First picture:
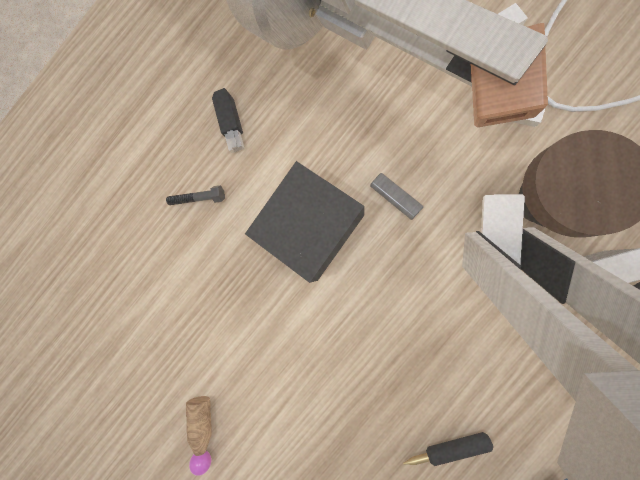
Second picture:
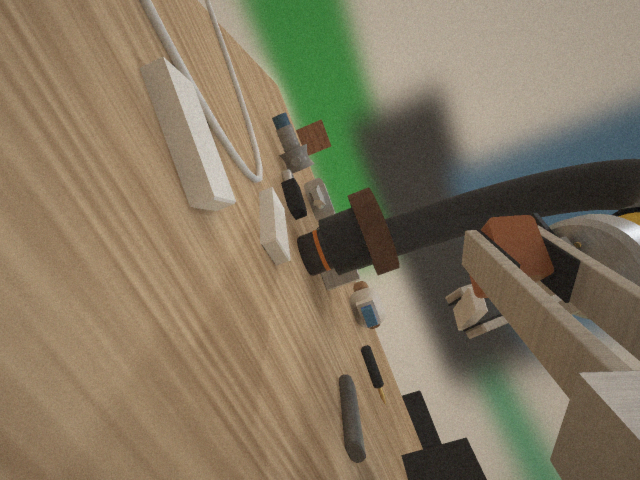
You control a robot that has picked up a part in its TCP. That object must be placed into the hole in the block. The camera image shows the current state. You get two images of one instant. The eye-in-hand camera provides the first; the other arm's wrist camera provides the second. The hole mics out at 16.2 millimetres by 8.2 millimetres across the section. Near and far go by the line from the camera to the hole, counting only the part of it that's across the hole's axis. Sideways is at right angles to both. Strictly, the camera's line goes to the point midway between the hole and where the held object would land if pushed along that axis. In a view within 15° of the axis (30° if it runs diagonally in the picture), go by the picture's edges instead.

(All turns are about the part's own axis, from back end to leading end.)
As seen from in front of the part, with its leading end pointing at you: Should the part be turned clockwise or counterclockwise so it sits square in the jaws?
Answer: counterclockwise
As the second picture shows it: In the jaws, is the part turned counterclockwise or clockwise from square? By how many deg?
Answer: 19.4° clockwise
